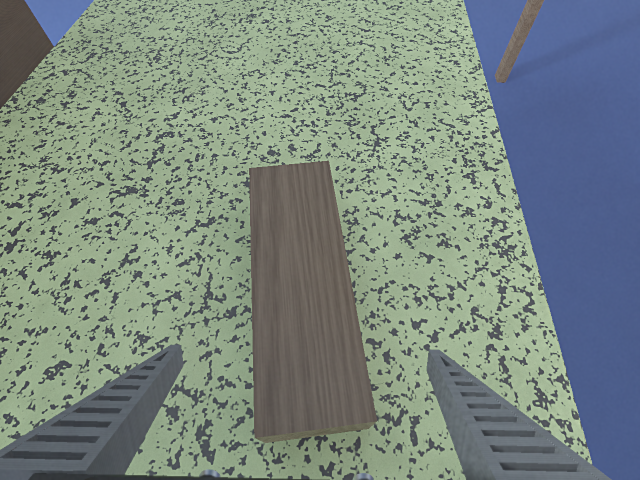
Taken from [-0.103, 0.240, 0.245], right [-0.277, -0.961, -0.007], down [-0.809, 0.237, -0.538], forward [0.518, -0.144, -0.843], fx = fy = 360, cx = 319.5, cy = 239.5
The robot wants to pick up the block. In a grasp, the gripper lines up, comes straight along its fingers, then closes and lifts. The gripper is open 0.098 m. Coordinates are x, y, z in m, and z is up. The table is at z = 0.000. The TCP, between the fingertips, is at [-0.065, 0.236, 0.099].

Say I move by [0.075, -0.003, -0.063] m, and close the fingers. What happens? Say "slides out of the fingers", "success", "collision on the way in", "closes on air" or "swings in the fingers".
success

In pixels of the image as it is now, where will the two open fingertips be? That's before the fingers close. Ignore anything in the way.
[209, 268] and [358, 270]

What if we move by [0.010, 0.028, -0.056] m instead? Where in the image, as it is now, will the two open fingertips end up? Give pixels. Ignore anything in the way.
[163, 380] and [346, 383]

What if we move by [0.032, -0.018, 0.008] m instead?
[212, 267] and [439, 271]

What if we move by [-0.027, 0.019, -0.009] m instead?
[146, 445] and [407, 451]
